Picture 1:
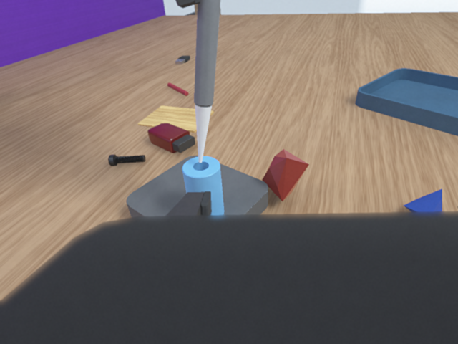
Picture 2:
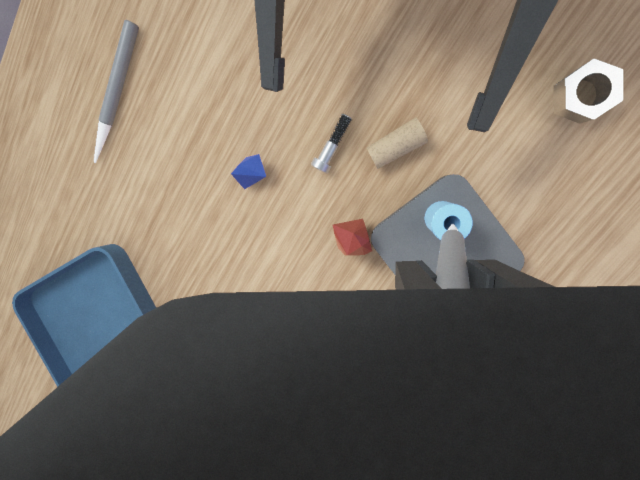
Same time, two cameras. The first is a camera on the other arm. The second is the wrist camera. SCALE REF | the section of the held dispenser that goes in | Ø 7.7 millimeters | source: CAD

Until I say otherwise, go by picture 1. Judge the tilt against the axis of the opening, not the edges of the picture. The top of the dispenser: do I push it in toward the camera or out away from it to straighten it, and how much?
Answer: In toward the camera, 5 degrees
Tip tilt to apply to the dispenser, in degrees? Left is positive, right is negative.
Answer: -10°
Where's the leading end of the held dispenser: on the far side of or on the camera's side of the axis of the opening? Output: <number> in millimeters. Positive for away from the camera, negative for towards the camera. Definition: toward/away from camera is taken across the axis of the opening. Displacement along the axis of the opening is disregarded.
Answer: +0.8
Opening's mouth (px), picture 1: (201, 165)
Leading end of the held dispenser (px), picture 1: (200, 162)
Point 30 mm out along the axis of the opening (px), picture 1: (193, 110)
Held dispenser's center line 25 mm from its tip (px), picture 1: (202, 113)
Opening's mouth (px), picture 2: (451, 223)
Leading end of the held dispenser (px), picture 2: (452, 225)
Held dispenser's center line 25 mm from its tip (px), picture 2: (452, 237)
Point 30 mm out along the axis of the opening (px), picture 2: (465, 232)
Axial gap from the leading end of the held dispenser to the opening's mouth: 1.9 mm
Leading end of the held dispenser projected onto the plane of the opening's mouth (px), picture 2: (452, 225)
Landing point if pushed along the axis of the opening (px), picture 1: (200, 165)
